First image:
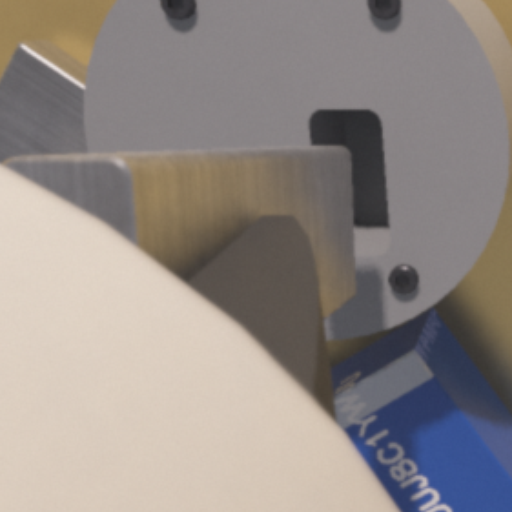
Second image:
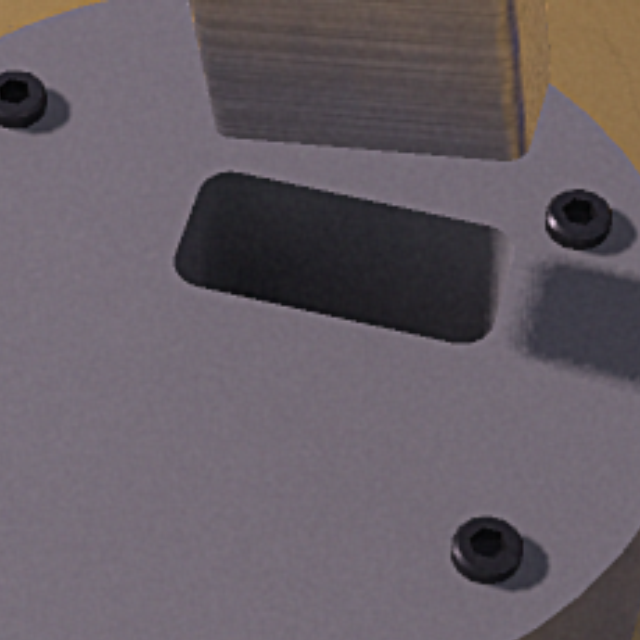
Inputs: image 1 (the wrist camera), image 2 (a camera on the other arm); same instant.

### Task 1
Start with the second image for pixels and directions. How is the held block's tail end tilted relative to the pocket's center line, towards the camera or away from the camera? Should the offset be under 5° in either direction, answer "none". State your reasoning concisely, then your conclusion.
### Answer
Tip at [382, 103]
10 mm back along its center line: [368, 5]
If it were straight, that would be at [390, 8]
The difference has a component of 3.1 px away from the camera
At about 9.59 px/mm, that's 3.1 / 9.59 = 0.3 mm
Its tail end leans asin(0.3 / 10) = 2° that way, so its tip points towards the camera
=> none

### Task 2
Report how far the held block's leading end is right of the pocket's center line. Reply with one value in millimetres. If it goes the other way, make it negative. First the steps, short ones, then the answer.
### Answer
Tip at [382, 103], pocket at [344, 256]
Gap along the axis ≈ 18.8 mm
Pushed straight in, it lands at [368, 261]
Its miss has a component of 25.0 px right
Scale that way ≈ 11.68 px/mm
Offset = 25.0 / 11.68 = 2.1 mm
=> 2.1

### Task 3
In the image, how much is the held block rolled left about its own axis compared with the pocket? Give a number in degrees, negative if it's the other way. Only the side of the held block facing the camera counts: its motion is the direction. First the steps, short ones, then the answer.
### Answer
Across its tip, its midline runs from [229, 91] to [540, 115]
Matched to the pocket, that would run from [229, 91] to [540, 115]
So it's rolled about 0°
=> 0

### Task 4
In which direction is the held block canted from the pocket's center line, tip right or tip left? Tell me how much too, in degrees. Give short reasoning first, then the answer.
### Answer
Tip at [382, 103]
10 mm back along its center line: [368, 5]
If it were straight, that would be at [390, 8]
The difference has a component of 22.1 px left
At about 13.17 px/mm, that's 22.1 / 13.17 = 1.7 mm
Its tail end leans asin(1.7 / 10) = 10° that way, so its tip points right
=> 10° right
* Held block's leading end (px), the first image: [321, 224]
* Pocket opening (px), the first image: [350, 184]
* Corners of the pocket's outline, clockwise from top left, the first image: [307, 108], [380, 108], [391, 255], [322, 255]
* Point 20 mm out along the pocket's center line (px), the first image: [317, 213]
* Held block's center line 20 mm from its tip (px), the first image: [275, 240]
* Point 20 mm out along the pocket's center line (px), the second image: [356, 87]
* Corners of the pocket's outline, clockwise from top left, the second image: [207, 165], [520, 232], [486, 350], [165, 279]
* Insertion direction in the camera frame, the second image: [0.00, 0.48, 0.88]
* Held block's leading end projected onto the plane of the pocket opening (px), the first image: [351, 195]
